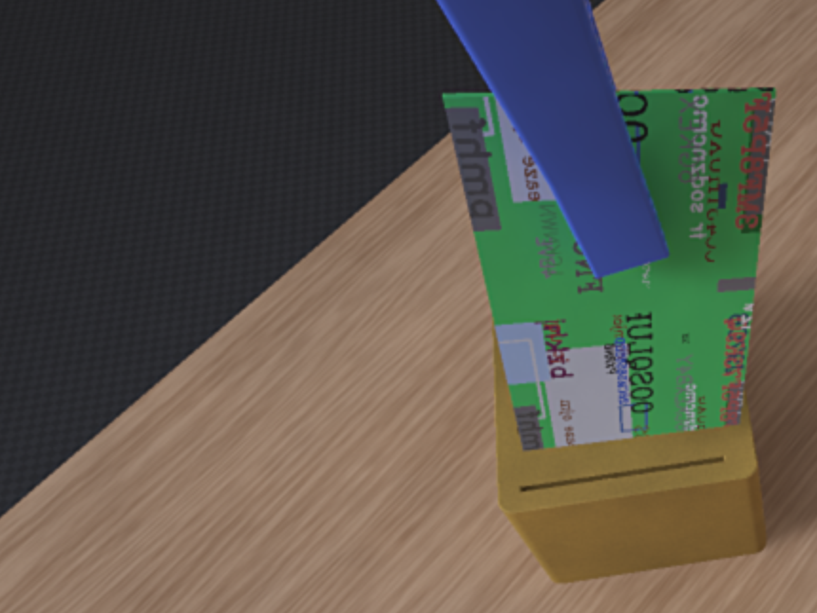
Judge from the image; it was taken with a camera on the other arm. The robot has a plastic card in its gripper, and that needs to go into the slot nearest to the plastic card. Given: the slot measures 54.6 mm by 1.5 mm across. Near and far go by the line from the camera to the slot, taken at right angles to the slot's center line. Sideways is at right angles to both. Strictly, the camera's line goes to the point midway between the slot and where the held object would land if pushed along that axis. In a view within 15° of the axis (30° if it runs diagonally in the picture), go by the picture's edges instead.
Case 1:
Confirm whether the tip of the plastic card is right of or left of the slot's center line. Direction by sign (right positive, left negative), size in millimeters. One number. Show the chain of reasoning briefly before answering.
Bottom at (634, 436), slot at (623, 473)
Gap along the axis ≈ 16.6 mm
Pushed straight in, it lands at (646, 471)
Its miss has a component of 22.7 px right
Scale that way ≈ 3.76 px/mm
Offset = 22.7 / 3.76 = 6.0 mm
=> +6.0

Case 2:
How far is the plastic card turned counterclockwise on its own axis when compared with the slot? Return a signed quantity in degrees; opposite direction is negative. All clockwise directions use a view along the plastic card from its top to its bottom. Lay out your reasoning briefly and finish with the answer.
Across its bottom, its midline runs from (528, 449) to (734, 424)
Matched to the slot, that would run from (528, 440) to (735, 432)
So it's rolled about 6° counterclockwise
=> +6

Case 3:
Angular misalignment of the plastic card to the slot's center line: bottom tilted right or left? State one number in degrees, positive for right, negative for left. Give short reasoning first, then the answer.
Bottom at (634, 436)
50 mm back along its center line: (626, 272)
If it were straight, that would be at (584, 293)
The difference has a component of 47.3 px right
At about 5.07 px/mm, that's 47.3 / 5.07 = 9.3 mm
Its top leans asin(9.3 / 50) = 11° that way, so its bottom points left
=> -11

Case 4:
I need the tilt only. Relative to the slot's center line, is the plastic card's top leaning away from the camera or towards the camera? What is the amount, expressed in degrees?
Away, 3 degrees

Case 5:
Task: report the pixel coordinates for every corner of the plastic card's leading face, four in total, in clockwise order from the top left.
(528, 448), (733, 422), (734, 425), (529, 450)

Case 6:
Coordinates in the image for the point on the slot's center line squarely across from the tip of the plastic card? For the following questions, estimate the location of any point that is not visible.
(609, 438)
